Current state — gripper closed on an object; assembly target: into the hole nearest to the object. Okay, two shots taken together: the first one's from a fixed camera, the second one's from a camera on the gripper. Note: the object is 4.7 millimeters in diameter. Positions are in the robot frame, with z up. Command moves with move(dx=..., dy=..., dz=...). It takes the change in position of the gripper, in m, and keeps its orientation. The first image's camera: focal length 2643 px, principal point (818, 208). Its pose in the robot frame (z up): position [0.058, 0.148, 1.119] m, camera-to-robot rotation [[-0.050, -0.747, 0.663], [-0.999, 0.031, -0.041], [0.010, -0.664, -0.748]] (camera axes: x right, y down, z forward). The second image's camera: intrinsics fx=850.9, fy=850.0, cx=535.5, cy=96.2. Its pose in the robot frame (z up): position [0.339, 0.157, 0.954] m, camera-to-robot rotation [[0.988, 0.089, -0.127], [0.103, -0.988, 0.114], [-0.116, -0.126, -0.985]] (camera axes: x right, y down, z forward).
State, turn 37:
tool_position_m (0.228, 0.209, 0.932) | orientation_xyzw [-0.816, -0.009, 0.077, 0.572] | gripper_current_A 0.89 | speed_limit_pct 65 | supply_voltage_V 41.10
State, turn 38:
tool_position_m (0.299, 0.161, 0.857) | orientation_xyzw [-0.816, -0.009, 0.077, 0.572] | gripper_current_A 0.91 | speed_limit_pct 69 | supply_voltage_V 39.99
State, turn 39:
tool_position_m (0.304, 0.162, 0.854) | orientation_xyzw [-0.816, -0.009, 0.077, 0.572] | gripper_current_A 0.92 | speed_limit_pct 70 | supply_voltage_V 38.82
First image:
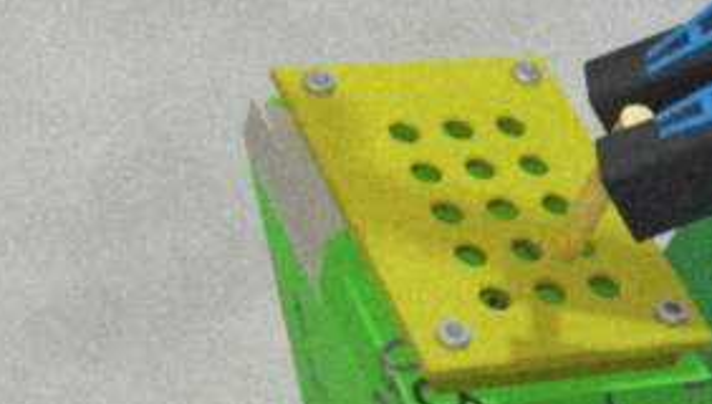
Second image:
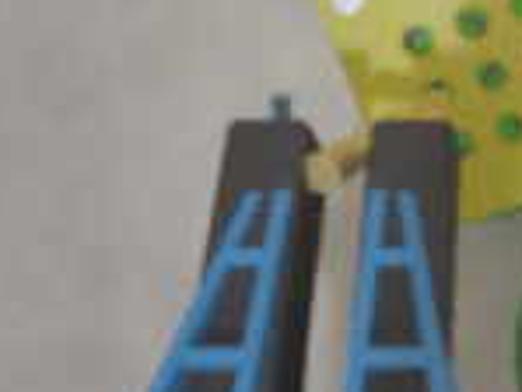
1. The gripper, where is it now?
(0.304, 0.162, 0.854)
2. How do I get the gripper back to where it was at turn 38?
move(dx=-0.005, dy=-0.001, dz=0.003)
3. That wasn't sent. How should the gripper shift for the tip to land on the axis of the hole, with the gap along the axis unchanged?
move(dx=-0.001, dy=0.000, dz=0.000)
